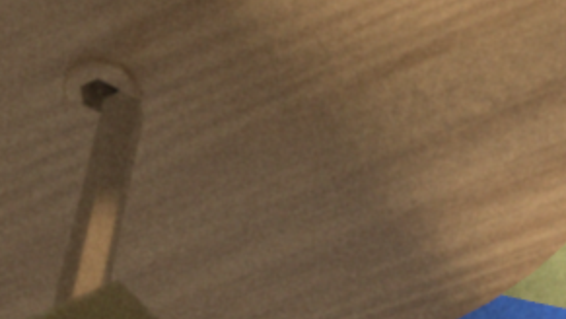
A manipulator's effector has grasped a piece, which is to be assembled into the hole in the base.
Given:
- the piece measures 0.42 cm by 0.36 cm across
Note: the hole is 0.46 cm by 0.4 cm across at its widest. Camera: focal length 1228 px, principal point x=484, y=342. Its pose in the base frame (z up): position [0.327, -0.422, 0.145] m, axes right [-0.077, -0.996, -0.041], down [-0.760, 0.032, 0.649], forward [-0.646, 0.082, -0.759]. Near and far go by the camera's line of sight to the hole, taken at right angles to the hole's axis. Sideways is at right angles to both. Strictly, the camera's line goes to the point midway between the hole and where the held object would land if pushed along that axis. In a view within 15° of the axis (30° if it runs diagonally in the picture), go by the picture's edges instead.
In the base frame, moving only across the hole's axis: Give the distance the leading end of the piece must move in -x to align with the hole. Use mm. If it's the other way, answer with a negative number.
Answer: 1.2
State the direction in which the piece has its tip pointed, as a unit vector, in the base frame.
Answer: [0.13, 0.09, -0.99]
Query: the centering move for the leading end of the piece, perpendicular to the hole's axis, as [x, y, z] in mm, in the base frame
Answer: [-1.2, 3.5, 0.0]
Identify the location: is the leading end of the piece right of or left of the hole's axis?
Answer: right
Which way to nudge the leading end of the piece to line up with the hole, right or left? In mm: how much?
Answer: left, 2.4 mm
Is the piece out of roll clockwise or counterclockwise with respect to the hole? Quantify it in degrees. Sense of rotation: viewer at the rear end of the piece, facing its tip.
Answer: counterclockwise, 2°
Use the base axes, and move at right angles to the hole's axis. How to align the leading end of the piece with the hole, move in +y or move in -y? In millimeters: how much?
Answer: +y, 3.5 mm
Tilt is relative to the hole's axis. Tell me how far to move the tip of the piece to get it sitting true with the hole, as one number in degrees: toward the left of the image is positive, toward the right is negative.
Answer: -3°
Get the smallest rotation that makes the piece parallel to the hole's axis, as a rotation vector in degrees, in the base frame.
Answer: [-3, 1, 0]
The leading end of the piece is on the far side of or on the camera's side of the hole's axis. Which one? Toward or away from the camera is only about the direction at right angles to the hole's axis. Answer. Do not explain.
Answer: camera's side
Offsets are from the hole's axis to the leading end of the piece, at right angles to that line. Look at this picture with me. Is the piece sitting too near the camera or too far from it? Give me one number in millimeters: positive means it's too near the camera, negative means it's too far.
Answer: +2.8 mm
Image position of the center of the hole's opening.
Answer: x=100, y=96
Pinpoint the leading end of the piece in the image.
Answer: x=124, y=106
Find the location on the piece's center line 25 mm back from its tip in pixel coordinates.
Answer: x=84, y=282
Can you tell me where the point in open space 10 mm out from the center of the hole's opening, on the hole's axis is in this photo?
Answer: x=80, y=157
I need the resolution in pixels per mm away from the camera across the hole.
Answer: 7.6
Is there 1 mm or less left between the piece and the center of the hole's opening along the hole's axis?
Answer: no
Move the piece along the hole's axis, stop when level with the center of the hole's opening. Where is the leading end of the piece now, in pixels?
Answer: x=131, y=84
